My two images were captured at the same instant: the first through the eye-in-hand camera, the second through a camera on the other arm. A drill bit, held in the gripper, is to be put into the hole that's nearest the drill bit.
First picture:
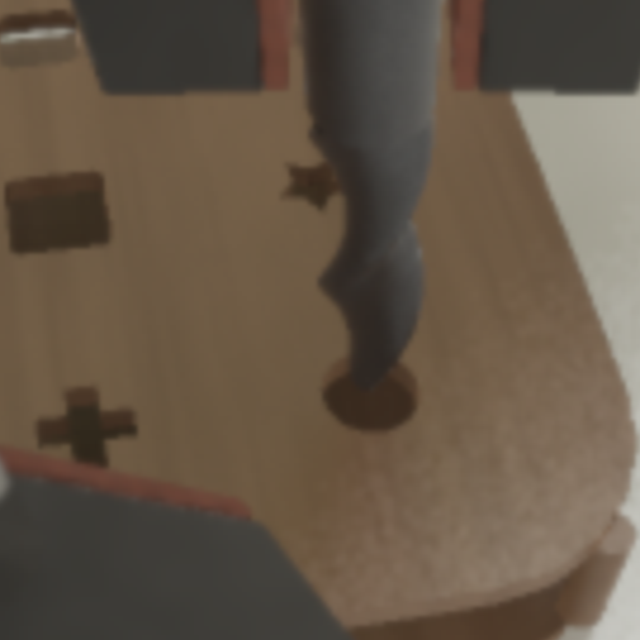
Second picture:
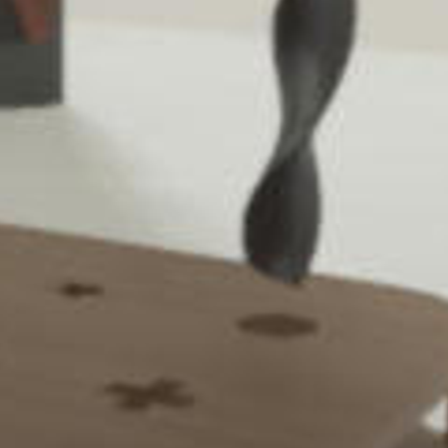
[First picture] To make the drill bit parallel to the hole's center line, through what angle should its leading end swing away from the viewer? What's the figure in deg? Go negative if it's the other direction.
-13
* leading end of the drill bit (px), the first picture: [370, 345]
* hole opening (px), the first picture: [370, 391]
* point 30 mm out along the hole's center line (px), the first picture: [402, 179]
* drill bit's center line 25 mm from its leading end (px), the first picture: [370, 211]
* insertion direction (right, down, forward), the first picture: [-0.09, 0.62, 0.78]
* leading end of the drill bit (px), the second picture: [273, 269]
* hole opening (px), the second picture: [277, 325]
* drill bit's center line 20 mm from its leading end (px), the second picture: [299, 111]
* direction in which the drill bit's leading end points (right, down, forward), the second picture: [-0.18, 0.90, 0.39]
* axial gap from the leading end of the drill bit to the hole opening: 6.9 mm
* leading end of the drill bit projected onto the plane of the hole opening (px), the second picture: [271, 325]
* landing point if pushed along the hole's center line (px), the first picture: [364, 388]
